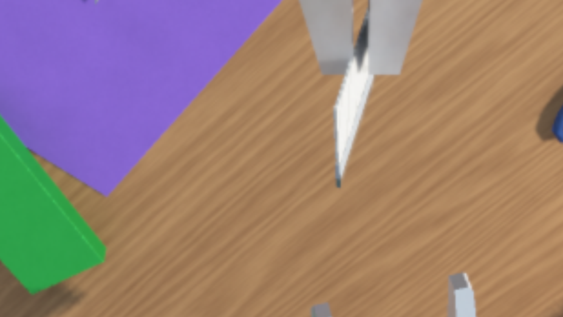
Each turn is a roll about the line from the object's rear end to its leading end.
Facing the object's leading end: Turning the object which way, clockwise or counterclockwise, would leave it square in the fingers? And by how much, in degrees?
clockwise, 16°
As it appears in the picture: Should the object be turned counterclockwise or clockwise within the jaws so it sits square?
counterclockwise
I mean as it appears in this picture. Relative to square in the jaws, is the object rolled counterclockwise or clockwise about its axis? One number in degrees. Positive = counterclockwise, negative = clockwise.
-16
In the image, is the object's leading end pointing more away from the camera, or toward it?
away
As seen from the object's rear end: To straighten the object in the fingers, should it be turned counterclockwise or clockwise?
counterclockwise
